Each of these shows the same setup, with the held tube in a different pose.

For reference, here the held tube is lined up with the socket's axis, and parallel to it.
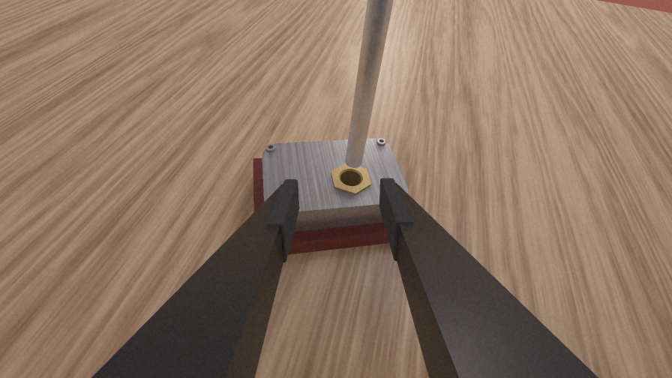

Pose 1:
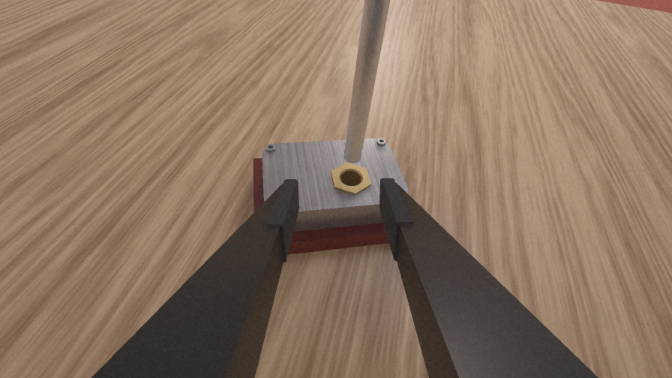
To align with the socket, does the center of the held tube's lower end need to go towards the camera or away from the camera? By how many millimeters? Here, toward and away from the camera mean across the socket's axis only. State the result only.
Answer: 0 mm
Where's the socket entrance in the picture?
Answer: (351, 177)
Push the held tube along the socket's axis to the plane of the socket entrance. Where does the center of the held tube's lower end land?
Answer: (349, 176)

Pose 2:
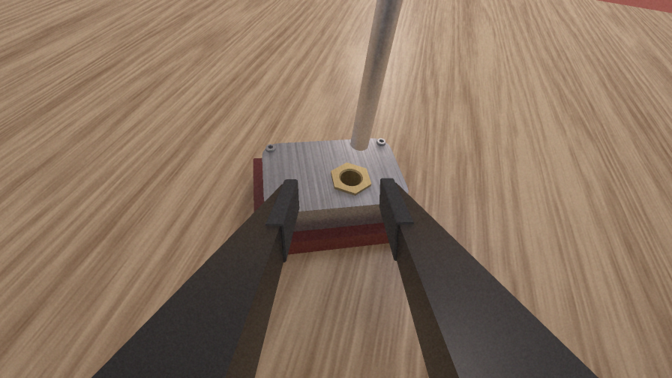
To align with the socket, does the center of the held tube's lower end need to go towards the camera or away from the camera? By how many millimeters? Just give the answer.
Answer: Away, 1 mm
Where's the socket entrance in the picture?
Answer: (351, 177)
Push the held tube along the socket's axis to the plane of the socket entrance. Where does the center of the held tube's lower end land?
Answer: (353, 178)

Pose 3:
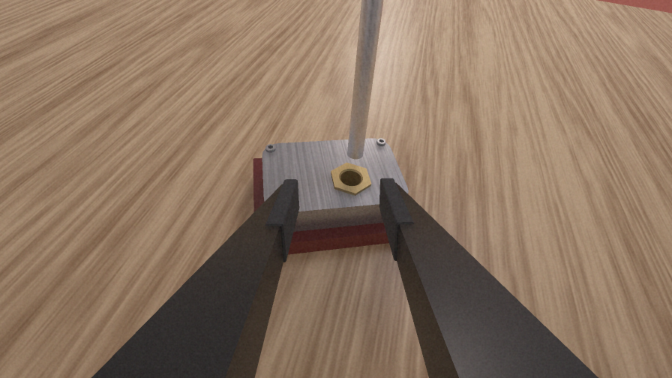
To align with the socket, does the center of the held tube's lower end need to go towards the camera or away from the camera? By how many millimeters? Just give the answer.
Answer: Towards, 13 mm
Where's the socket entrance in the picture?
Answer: (351, 177)
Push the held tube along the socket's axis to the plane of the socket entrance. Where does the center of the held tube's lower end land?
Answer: (353, 162)

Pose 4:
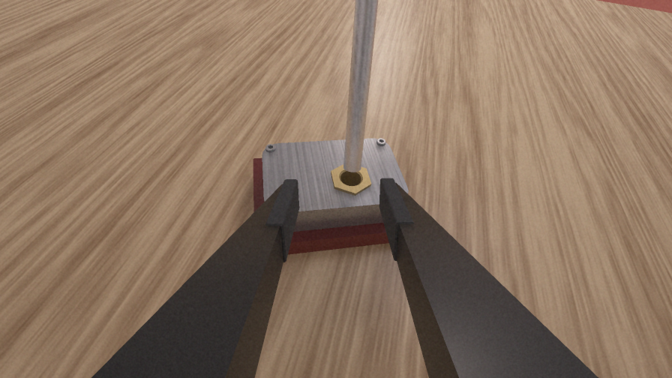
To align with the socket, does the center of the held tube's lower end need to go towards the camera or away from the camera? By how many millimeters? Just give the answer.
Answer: Away, 7 mm
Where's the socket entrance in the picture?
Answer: (351, 177)
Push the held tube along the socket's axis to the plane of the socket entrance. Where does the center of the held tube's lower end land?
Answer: (349, 186)
